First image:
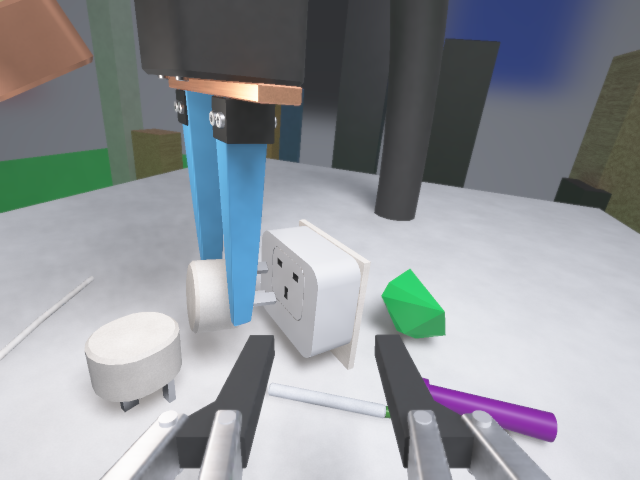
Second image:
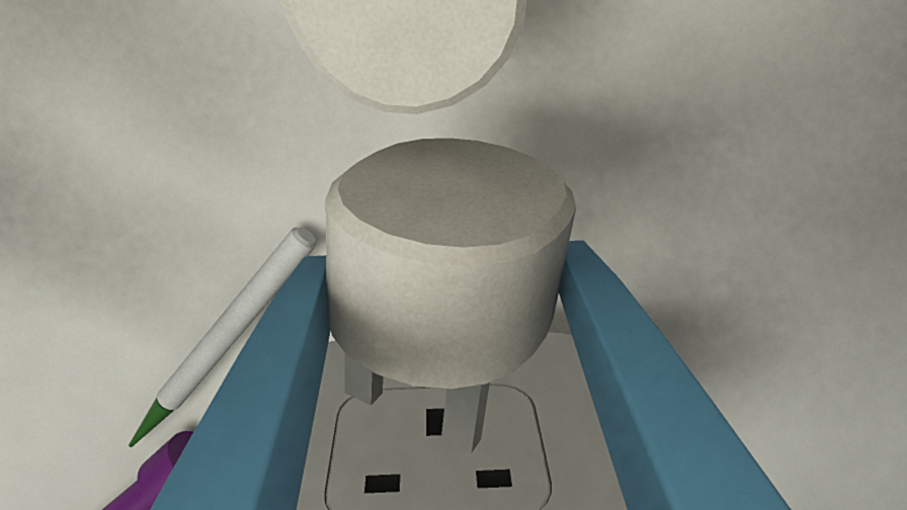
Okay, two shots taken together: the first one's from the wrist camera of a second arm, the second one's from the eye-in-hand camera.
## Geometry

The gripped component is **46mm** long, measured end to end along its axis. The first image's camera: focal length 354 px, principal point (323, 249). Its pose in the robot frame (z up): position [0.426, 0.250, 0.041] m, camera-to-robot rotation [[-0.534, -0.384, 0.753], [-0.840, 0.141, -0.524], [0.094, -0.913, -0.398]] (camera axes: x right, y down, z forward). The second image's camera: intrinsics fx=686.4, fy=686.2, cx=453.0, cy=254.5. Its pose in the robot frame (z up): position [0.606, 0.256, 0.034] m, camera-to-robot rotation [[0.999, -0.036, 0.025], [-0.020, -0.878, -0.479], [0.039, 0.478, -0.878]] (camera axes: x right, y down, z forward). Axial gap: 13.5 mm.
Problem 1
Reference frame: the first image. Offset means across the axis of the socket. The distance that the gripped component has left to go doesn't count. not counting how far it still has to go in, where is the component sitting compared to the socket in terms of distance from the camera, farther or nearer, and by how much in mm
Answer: farther, 1 mm
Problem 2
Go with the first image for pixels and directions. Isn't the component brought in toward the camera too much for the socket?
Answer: No
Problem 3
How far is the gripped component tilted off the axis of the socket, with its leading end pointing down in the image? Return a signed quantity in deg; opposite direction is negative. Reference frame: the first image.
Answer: +6
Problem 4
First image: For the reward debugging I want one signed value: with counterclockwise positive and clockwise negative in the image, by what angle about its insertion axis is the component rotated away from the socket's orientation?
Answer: -31°
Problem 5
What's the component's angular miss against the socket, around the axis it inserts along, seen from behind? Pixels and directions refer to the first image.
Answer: 31 degrees clockwise
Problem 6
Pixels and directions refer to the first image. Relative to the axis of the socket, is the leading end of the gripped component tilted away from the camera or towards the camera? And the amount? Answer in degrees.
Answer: 3° towards
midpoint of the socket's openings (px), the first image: (286, 282)
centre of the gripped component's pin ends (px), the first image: (267, 289)
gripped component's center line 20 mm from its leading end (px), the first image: (235, 293)
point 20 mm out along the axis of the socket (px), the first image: (257, 288)
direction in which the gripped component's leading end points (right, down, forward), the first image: [0.88, -0.04, 0.47]
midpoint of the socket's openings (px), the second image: (437, 446)
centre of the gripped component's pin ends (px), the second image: (435, 388)
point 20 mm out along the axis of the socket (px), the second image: (434, 370)
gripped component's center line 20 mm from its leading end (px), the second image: (443, 310)
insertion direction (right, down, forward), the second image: [0.02, 0.88, 0.48]
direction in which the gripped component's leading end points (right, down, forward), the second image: [-0.09, 0.84, 0.53]
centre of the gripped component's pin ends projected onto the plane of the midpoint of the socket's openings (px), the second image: (437, 438)
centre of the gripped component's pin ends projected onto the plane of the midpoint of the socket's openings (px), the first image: (286, 285)
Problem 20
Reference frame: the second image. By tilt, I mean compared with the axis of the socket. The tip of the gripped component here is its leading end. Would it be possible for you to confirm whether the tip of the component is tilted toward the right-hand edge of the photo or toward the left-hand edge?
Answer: It is tilted toward the left-hand edge.
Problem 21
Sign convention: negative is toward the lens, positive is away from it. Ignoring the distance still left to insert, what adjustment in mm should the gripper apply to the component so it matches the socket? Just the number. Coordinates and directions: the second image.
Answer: -2
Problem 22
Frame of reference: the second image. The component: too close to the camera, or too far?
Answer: Too far
